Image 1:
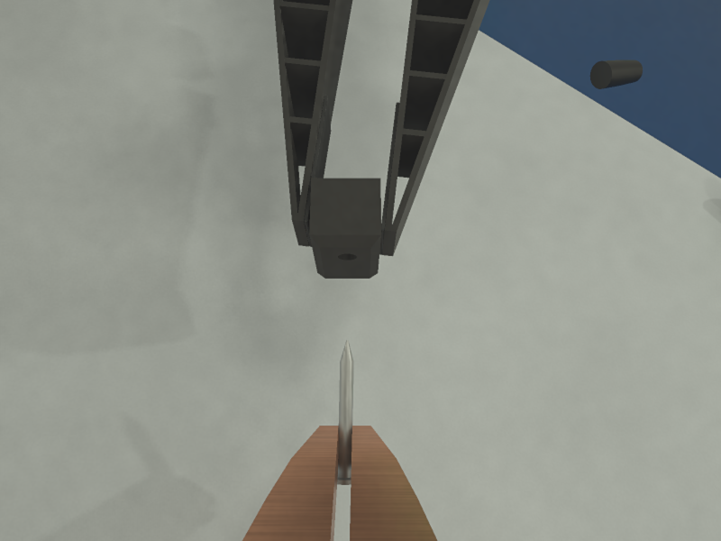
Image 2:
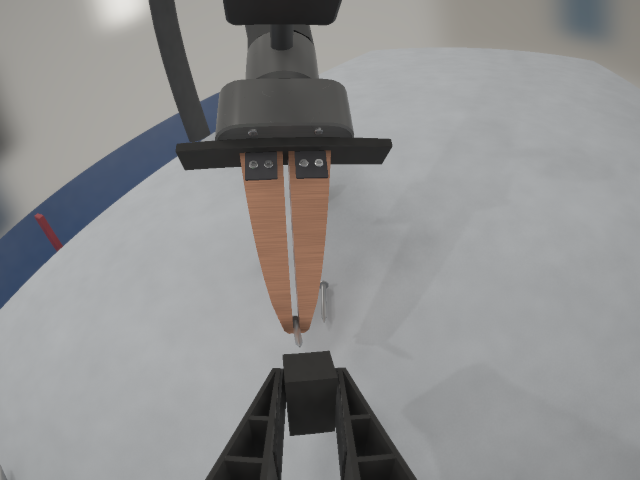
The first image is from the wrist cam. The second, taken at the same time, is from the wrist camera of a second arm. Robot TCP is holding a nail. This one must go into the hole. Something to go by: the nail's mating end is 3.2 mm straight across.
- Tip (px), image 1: (347,340)
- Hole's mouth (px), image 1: (347,257)
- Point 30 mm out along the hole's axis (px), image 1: (345,388)
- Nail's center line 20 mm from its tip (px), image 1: (345,429)
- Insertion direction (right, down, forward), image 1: [0.00, -0.95, 0.32]
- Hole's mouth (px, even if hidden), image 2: (304,367)
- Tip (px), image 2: (299,347)
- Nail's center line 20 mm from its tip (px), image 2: (296,329)
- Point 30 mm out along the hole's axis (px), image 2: (297,322)
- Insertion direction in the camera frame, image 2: [0.15, 0.31, -0.94]
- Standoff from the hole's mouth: 19 mm
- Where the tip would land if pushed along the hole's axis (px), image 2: (305,377)
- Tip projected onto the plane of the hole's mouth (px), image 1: (348,263)
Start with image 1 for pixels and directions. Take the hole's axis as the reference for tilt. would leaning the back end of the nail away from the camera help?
no
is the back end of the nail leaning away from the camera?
yes
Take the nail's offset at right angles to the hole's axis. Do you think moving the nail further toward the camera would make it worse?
No
